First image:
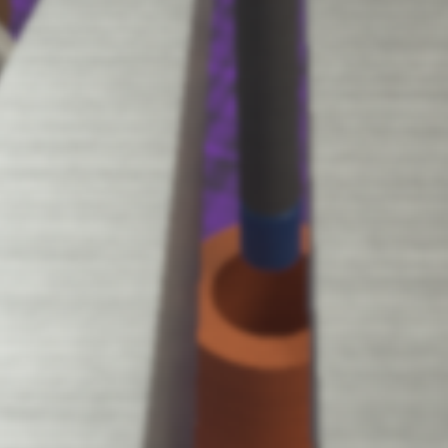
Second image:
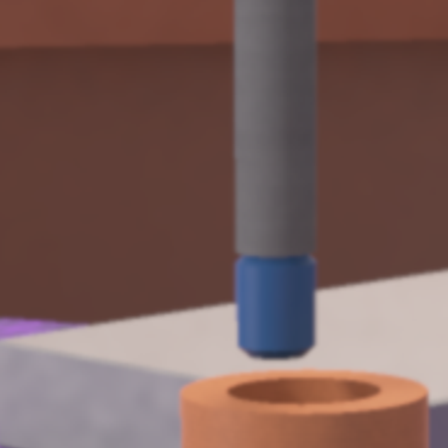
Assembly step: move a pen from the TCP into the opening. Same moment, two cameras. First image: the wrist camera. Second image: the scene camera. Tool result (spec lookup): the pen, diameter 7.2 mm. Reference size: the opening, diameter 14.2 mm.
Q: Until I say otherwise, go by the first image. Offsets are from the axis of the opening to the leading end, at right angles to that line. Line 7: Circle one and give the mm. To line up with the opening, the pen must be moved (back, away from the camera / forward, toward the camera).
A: Forward, toward the camera, 2.4 mm
